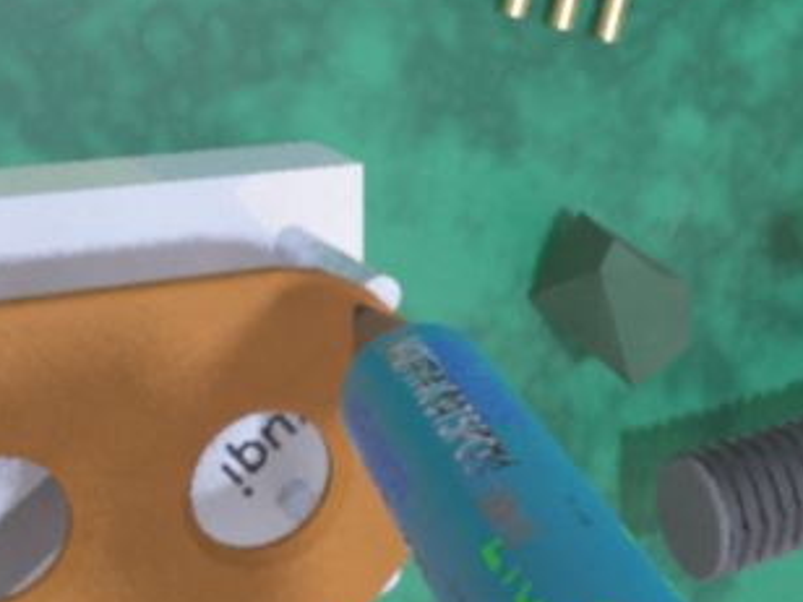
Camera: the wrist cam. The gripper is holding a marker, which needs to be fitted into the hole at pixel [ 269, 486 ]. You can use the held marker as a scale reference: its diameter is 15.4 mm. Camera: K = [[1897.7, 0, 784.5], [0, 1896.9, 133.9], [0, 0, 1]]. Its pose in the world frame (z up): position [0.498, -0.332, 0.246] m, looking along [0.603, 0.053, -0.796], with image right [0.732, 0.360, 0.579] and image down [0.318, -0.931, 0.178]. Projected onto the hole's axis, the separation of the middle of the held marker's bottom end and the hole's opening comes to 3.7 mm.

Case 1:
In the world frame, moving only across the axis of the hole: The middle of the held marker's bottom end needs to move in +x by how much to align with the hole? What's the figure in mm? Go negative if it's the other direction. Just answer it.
-0.5

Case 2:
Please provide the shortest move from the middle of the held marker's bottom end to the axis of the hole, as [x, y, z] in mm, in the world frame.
[-0.5, -22.5, 0.0]

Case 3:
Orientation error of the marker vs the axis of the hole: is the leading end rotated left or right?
right

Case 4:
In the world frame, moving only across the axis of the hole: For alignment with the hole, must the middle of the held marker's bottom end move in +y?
no

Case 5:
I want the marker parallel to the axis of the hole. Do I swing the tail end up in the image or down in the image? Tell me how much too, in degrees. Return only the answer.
0 degrees

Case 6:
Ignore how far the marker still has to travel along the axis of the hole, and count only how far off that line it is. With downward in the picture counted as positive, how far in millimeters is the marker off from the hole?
-20.0 mm

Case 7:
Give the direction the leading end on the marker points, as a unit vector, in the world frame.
[0.19, 0.10, -0.98]

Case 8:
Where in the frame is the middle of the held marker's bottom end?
[360, 309]

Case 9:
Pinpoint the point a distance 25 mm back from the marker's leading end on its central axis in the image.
[407, 381]

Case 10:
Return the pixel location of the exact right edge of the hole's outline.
[338, 469]

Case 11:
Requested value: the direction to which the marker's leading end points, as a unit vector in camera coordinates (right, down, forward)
[-0.39, -0.21, 0.90]

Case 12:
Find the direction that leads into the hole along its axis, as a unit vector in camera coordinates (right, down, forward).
[-0.58, -0.18, 0.80]

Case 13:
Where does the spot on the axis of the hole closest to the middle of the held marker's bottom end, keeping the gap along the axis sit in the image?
[281, 497]

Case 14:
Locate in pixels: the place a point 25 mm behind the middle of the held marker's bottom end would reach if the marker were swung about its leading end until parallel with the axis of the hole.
[457, 371]

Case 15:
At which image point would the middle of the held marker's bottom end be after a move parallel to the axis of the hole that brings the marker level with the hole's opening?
[347, 301]
